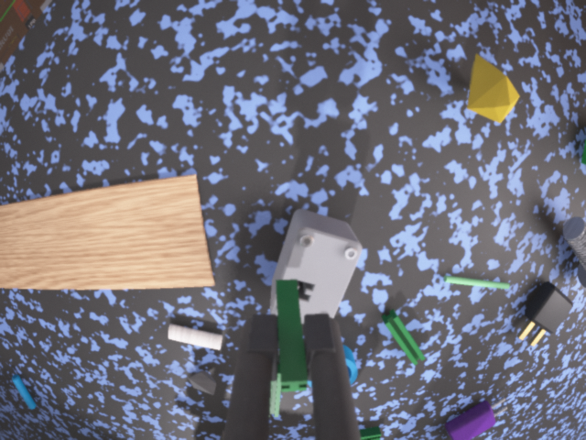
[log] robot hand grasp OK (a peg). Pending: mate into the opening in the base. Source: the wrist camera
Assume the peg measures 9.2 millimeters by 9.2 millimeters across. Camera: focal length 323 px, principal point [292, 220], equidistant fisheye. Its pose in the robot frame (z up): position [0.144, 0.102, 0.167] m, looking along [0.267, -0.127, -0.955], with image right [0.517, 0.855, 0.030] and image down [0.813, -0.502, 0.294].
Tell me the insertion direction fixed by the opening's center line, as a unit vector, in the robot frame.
[0.00, 0.00, -1.00]

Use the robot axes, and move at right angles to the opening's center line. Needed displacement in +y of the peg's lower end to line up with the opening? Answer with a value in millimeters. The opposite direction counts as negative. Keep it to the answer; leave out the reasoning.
2.8

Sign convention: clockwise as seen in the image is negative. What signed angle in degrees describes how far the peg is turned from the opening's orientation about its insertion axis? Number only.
18

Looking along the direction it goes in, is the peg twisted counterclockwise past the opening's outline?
Yes.

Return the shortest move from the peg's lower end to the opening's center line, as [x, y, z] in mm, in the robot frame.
[9.7, 2.8, 0.0]

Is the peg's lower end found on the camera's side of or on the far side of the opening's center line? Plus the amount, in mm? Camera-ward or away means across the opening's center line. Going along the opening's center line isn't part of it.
Camera's side, 7.3 mm

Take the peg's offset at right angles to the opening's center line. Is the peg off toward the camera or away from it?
toward

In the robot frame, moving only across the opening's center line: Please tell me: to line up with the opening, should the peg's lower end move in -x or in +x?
+x

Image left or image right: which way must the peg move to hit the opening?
Image right

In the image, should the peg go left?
No

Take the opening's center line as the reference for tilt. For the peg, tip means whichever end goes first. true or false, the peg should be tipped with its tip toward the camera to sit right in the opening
false

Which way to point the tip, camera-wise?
Away from the camera.
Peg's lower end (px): [286, 286]
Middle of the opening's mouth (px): [301, 290]
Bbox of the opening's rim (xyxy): [290, 280, 313, 301]
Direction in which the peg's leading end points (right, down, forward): [-0.07, -0.61, 0.79]
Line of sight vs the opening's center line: 30°
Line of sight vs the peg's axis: 49°
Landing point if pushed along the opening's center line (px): [286, 278]
